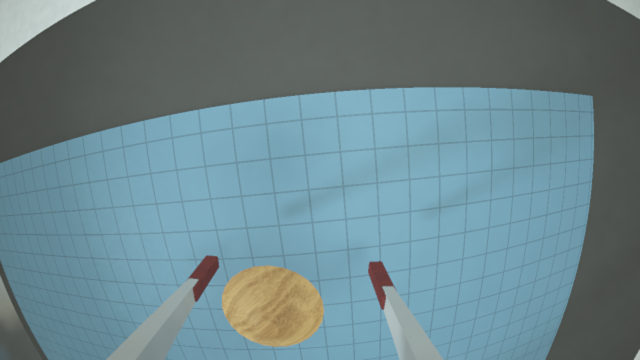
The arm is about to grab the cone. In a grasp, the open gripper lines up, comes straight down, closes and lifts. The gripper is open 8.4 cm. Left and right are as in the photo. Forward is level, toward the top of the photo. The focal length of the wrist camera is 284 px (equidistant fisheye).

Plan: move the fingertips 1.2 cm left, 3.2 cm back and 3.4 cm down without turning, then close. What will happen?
It slips out of the fingers as they lift.

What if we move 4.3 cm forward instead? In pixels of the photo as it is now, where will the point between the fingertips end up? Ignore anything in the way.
(290, 190)

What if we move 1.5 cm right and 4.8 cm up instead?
(321, 321)

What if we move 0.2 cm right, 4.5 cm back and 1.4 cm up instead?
(298, 344)

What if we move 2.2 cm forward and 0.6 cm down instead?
(291, 225)
